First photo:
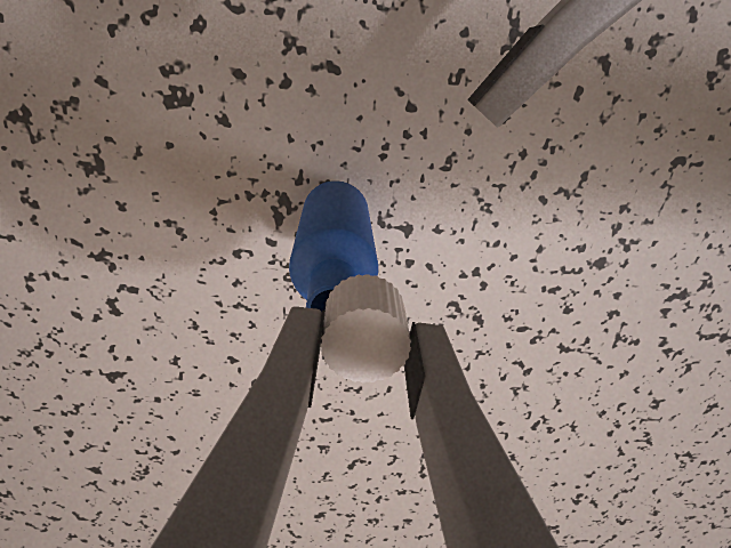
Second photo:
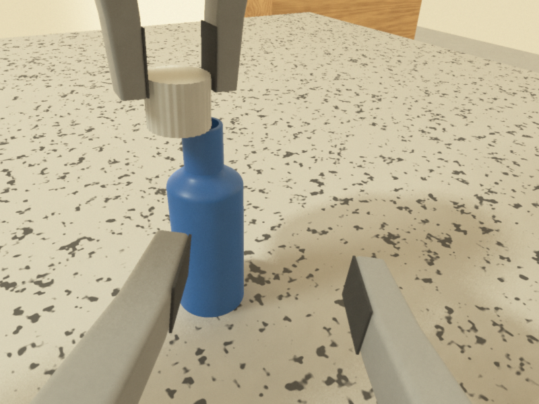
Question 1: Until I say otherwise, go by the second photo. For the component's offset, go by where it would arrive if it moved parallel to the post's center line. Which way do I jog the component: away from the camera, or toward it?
away

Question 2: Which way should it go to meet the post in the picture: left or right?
Right

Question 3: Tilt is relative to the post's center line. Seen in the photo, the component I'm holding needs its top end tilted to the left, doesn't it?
Yes

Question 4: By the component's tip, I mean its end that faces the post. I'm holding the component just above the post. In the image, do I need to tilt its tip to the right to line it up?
Yes
